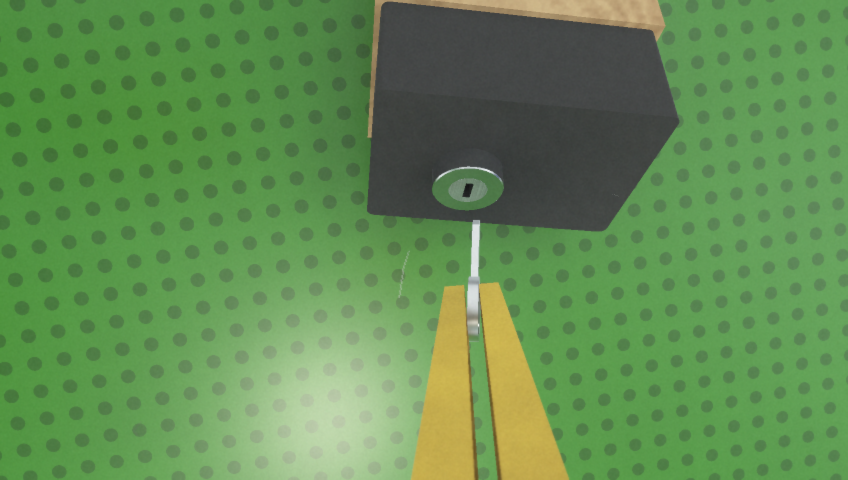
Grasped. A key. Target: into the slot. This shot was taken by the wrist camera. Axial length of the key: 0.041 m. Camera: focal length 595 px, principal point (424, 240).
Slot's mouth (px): (467, 190)
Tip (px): (476, 221)
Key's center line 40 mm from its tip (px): (473, 338)
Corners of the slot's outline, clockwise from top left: (466, 183), (473, 183), (469, 197), (462, 196)
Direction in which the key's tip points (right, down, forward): [0.06, -0.91, 0.40]
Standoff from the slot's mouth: 13 mm
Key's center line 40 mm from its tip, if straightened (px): (481, 332)
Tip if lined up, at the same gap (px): (468, 221)
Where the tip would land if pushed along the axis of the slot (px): (475, 190)
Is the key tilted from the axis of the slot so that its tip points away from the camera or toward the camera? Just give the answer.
Toward
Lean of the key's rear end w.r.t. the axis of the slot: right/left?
Left
